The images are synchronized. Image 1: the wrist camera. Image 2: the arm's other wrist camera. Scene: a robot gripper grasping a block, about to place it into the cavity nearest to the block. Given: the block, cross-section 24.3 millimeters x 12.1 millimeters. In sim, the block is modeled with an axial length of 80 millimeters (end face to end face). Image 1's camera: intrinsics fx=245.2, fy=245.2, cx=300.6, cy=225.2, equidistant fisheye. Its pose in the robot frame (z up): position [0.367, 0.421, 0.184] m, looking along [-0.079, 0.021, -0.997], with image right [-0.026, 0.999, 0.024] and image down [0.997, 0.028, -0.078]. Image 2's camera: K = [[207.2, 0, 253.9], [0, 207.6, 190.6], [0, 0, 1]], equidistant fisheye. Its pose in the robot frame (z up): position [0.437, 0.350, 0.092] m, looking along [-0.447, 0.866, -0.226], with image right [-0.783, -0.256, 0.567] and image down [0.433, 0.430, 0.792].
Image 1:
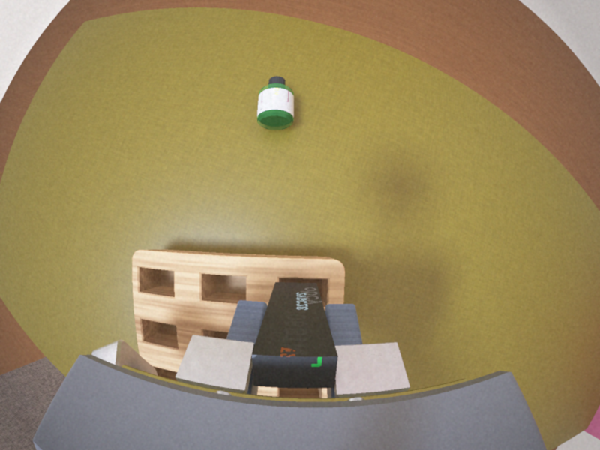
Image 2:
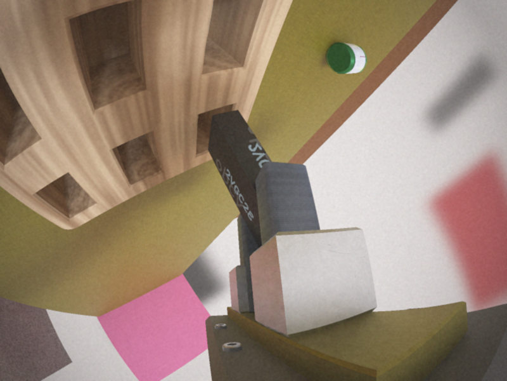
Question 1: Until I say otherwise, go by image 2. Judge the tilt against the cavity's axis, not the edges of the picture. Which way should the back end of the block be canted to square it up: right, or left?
It should be canted right.
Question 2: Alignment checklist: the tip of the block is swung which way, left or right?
right
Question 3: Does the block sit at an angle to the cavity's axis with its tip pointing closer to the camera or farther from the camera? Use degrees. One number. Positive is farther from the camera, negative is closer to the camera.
3.5
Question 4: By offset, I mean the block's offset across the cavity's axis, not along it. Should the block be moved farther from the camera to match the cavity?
Yes
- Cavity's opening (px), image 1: (303, 293)
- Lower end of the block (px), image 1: (295, 292)
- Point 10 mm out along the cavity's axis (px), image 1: (303, 296)
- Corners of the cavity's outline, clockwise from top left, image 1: (278, 277), (328, 279), (327, 307), (278, 306)
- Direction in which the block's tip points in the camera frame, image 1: [-0.02, -0.04, 1.00]
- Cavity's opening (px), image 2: (213, 132)
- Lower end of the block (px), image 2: (221, 130)
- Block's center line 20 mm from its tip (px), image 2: (240, 164)
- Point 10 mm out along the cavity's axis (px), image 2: (224, 146)
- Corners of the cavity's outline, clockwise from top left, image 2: (199, 115), (234, 104), (224, 144), (196, 156)
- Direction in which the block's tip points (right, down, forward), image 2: [-0.47, -0.84, 0.28]
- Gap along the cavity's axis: 4.3 mm
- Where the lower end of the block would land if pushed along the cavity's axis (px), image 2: (217, 124)
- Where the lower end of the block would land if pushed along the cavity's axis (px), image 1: (295, 290)
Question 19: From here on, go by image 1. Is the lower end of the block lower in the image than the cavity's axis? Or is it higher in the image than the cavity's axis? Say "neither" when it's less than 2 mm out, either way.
neither
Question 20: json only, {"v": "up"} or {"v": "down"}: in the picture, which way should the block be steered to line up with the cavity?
{"v": "down"}
